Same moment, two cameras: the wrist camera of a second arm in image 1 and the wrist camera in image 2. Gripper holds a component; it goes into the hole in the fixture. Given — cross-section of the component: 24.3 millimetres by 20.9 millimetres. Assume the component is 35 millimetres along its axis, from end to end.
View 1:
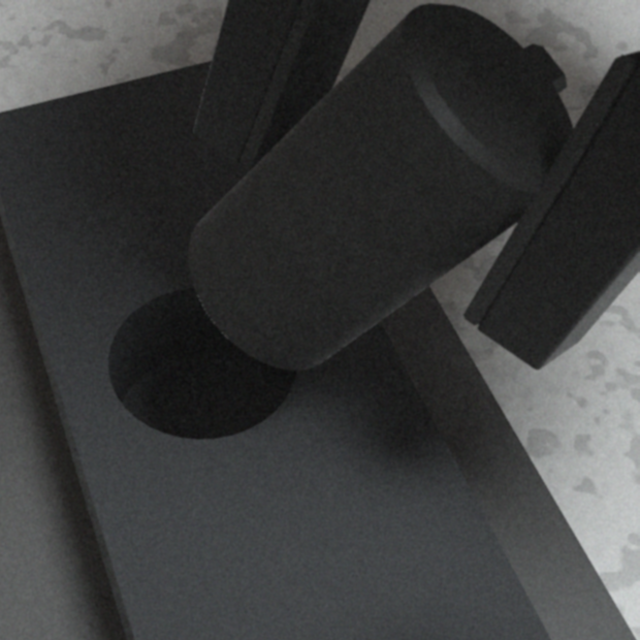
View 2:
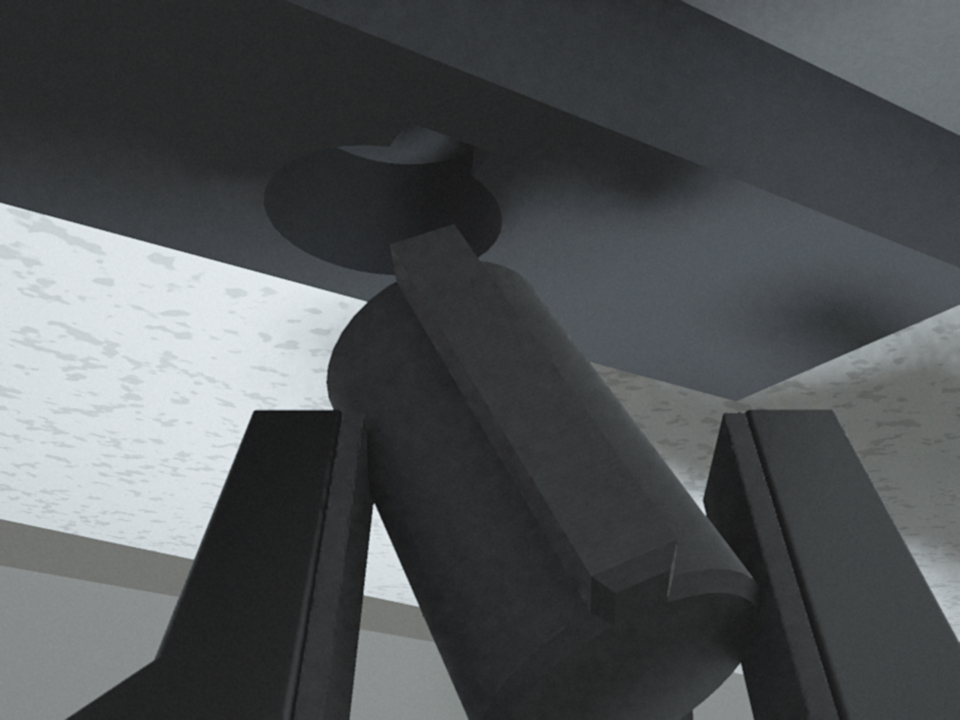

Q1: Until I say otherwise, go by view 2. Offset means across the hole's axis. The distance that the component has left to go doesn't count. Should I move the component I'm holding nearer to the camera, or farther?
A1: I should move it farther.

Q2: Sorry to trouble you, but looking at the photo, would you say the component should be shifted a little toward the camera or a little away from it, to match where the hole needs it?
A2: away

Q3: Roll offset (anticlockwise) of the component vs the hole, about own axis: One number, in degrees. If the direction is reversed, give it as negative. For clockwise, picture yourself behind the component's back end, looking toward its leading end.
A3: 28

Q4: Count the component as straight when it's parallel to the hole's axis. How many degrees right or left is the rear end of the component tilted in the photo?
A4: 23° right.

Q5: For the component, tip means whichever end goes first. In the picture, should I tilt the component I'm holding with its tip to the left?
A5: No

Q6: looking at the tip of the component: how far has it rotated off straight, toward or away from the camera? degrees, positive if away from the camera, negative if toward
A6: +27°

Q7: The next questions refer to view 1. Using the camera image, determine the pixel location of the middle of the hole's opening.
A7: [201, 359]

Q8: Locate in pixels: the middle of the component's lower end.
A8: [261, 291]

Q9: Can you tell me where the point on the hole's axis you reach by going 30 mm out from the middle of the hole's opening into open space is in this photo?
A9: [198, 188]

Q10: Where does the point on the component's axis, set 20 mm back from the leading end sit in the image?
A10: [382, 188]

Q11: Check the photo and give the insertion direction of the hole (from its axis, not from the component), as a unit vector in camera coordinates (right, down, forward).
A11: [0.08, 0.56, 0.82]

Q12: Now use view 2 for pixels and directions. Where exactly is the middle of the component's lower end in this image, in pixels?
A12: [436, 351]

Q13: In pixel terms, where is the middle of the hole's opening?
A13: [384, 218]

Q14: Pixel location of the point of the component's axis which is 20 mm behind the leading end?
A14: [532, 515]

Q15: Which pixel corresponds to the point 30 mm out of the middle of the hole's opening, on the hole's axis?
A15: [353, 512]

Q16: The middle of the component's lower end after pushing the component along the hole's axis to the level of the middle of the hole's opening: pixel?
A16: [446, 202]

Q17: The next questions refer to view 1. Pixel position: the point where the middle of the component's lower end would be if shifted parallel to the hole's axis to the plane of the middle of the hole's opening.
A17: [256, 373]
